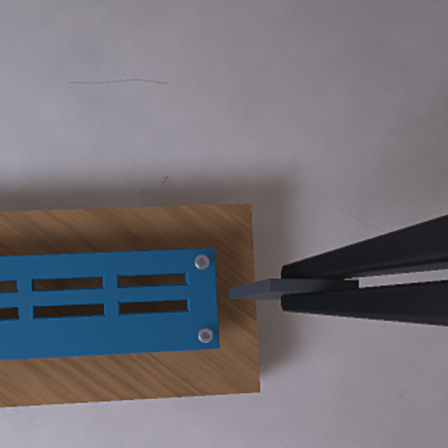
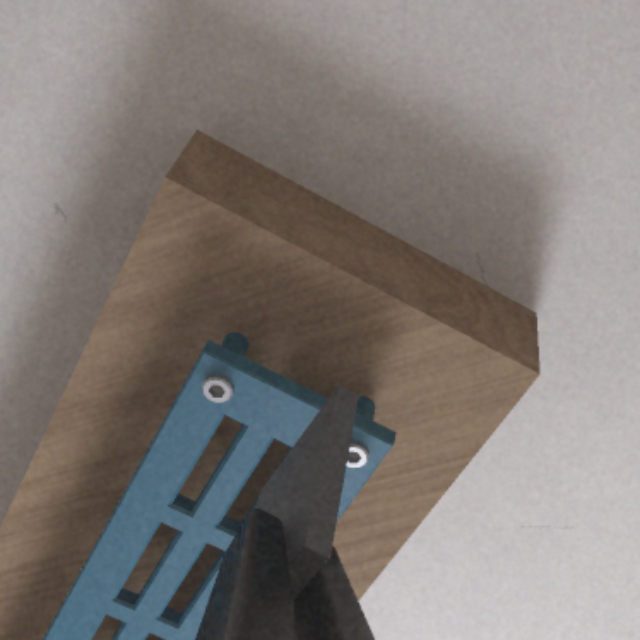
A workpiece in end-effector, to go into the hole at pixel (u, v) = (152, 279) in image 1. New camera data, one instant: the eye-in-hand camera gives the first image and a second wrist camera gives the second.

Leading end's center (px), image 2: (307, 444)

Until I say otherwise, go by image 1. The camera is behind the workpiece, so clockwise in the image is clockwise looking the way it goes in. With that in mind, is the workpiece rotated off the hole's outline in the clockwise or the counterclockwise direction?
It's rotated off in the clockwise direction.

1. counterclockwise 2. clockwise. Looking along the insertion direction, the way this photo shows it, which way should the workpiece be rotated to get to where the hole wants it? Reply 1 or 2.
1
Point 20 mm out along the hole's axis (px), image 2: (179, 540)
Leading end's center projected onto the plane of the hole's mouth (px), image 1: (243, 298)
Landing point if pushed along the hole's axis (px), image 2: (329, 360)
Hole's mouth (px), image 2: (206, 467)

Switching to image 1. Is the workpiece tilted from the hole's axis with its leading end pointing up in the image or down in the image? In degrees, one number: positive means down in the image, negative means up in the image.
0
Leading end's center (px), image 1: (264, 294)

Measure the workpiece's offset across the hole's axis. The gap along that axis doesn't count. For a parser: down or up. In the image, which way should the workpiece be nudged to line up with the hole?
up

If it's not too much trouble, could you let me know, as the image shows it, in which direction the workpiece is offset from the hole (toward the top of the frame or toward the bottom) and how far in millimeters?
Toward the bottom of the frame, 7.0 mm
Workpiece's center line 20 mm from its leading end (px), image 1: (289, 289)
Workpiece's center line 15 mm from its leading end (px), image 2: (293, 506)
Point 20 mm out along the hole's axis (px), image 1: (160, 273)

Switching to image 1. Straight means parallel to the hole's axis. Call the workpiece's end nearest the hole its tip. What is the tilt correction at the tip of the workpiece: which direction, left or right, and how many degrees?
Right, 2°

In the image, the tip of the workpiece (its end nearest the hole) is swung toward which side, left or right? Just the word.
left
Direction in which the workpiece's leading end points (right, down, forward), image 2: [0.06, -0.51, 0.86]
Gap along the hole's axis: 23.9 mm
